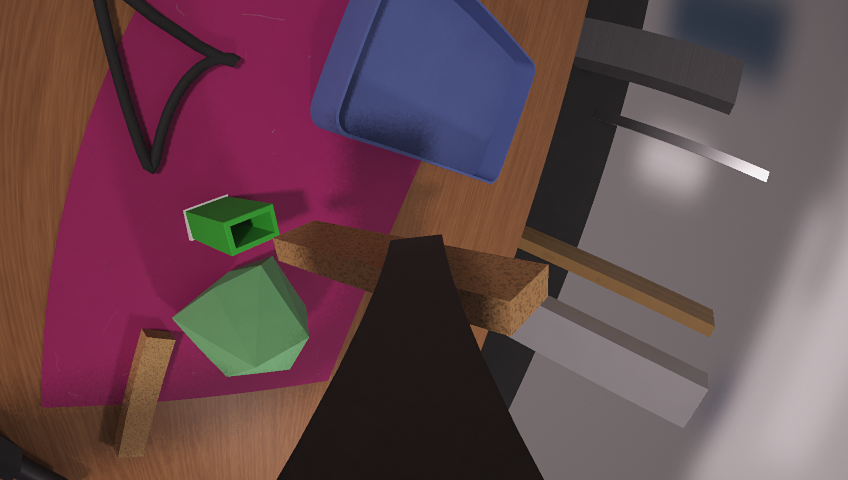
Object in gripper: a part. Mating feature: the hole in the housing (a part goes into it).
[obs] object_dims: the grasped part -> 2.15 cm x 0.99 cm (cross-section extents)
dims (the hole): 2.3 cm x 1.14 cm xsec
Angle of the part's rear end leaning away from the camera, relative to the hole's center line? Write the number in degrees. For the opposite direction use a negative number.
0.0
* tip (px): [296, 239]
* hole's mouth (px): [253, 229]
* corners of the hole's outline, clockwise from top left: [229, 226], [269, 210], [274, 232], [236, 248]
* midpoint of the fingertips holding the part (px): [419, 263]
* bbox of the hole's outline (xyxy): [229, 210, 274, 248]
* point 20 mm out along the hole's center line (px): [273, 235]
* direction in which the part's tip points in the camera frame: [-0.77, -0.14, 0.63]
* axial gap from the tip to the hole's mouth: 39.7 mm
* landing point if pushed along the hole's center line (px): [253, 228]
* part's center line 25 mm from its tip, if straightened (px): [333, 249]
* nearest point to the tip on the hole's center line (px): [296, 241]
